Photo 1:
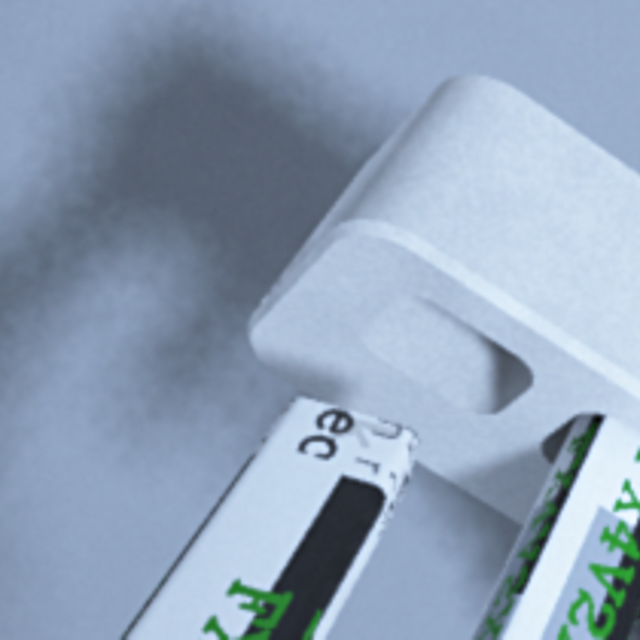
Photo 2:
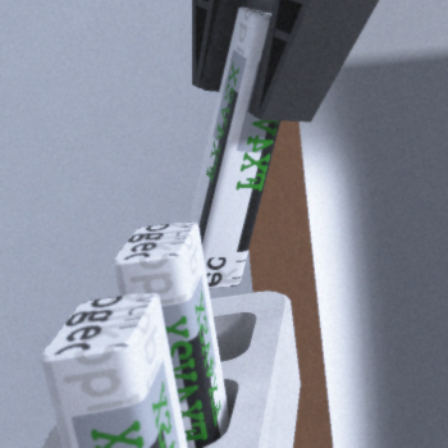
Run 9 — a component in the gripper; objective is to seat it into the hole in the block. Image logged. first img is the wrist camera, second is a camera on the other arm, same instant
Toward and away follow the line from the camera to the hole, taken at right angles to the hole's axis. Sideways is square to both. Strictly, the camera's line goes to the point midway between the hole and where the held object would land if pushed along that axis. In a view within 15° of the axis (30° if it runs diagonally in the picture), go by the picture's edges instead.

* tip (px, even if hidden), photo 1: (348, 446)
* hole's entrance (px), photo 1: (447, 356)
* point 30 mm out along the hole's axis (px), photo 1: (300, 603)
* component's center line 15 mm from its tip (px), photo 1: (282, 552)
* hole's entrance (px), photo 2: (216, 338)
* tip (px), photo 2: (209, 274)
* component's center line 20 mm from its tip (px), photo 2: (228, 193)
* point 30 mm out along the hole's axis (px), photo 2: (197, 219)
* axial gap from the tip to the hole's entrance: 14.3 mm
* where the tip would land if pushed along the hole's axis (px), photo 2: (217, 328)
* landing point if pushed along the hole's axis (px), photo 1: (415, 339)
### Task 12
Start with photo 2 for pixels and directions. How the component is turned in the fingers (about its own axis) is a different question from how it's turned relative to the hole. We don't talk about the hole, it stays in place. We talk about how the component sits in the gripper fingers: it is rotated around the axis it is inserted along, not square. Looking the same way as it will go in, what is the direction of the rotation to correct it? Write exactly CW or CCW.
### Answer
CCW
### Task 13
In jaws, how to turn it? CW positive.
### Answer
-18°
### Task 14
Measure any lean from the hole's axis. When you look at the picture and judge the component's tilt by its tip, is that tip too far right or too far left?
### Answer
The tip is too far left.
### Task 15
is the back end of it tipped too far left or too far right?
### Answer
right
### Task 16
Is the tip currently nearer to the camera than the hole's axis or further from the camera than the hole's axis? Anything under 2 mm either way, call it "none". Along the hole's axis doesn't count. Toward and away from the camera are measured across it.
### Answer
further
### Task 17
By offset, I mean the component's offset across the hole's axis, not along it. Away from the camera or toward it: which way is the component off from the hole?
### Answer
away
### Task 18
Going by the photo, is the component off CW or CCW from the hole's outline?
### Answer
It's off 23° CCW.
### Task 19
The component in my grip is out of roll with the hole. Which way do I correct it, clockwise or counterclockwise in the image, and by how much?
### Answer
Clockwise, by 23°.
